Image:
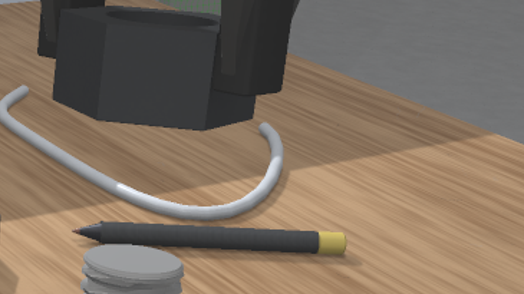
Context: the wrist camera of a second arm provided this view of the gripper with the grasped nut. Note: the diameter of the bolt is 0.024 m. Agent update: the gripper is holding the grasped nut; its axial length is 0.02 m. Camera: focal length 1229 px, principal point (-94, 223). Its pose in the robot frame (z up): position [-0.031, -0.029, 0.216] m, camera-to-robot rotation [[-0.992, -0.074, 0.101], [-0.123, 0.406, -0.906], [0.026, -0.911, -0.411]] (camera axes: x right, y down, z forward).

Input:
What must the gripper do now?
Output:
It's lined up and straight, so slide it straight on.

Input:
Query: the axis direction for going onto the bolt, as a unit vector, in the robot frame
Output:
[0.01, 0.14, -0.99]

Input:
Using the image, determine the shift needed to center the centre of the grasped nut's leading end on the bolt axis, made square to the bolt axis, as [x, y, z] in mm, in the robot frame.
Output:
[0.1, -0.2, 0.0]
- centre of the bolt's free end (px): (133, 258)
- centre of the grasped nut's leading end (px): (151, 109)
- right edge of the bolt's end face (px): (181, 263)
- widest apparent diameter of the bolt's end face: 95 px
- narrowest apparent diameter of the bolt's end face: 27 px
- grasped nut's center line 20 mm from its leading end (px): (161, 20)
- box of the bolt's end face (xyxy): [86, 244, 181, 273]
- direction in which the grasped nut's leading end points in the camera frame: [-0.06, 0.96, 0.28]
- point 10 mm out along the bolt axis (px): (138, 216)
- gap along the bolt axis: 35.1 mm
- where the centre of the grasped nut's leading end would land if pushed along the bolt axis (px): (134, 258)
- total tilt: 0 deg
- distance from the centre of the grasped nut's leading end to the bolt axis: 0.3 mm
